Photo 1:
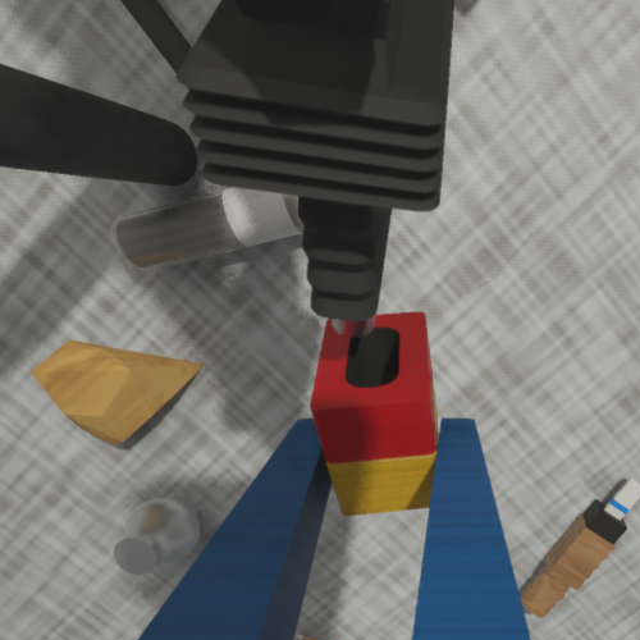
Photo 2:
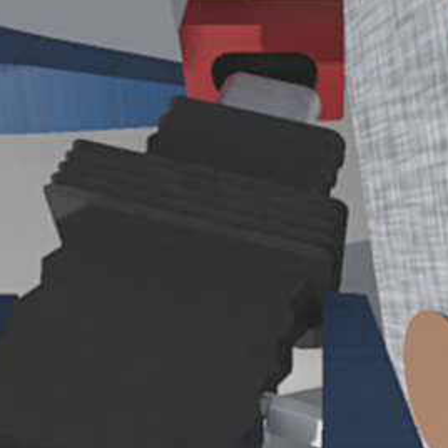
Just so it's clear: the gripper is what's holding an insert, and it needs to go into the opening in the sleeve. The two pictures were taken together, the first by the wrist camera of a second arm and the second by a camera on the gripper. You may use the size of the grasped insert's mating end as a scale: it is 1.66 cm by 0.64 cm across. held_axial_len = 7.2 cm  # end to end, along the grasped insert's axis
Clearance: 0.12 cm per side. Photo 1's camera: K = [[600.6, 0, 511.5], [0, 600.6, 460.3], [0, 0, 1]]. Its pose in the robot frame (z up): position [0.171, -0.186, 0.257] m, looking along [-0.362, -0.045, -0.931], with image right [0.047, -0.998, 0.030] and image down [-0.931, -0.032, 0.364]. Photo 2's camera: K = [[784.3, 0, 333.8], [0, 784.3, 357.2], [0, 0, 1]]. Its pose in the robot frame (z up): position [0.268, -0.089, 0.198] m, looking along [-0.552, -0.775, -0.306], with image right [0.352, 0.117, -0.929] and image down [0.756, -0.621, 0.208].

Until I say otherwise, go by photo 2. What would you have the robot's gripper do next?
Swing the insert's back end 13.0° to the right and 10.9° nearer to the camera, pivoting on its tip. Roll it 4.9° anticlockwise, as seen from its back end. Shift the insert 1.9 mm to the left and 1.5 mm further from the camera. Then guide it straight in.

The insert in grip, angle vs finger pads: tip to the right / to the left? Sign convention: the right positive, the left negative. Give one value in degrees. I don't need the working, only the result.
14.6

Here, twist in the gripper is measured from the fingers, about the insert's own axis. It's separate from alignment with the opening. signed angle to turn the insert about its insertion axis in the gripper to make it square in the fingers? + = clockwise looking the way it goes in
-3.8°

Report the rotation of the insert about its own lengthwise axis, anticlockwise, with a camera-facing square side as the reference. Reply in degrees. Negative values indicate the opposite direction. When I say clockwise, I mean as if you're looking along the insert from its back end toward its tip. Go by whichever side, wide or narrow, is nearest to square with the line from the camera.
19.8
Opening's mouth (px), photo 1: (373, 355)
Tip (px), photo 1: (357, 301)
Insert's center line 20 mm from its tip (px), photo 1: (351, 186)
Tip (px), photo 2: (274, 95)
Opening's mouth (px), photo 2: (264, 75)
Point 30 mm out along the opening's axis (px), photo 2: (253, 174)
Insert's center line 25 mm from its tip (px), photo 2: (226, 199)
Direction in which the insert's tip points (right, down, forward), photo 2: [0.25, -0.81, 0.54]
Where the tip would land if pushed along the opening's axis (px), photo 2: (276, 69)
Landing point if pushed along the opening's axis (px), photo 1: (367, 349)

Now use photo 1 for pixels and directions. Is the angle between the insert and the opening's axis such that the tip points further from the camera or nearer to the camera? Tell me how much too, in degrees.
15.8° further

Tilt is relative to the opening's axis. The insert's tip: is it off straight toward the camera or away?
Away, by 15.8°.

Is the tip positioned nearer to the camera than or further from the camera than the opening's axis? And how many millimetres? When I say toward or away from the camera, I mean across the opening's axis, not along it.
2.3 mm further

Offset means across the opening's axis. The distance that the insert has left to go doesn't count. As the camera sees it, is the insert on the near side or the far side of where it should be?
the far side
